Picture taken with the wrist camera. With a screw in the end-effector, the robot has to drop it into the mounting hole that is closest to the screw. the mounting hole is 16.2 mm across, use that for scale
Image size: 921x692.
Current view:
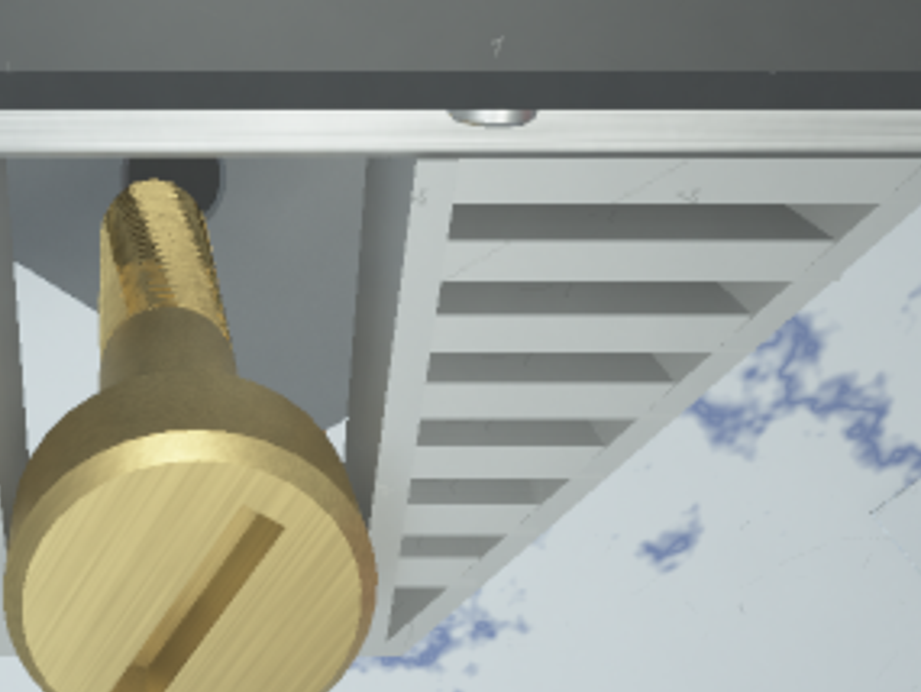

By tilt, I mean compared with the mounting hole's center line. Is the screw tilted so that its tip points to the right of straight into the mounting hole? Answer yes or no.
no
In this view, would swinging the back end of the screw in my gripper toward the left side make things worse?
No
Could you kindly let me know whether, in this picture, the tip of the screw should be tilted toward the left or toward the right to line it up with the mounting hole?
The tip should be tilted toward the right.
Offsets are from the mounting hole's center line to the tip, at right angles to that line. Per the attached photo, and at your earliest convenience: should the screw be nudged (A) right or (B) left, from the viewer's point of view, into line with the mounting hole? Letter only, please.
A
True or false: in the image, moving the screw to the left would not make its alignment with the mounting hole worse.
False
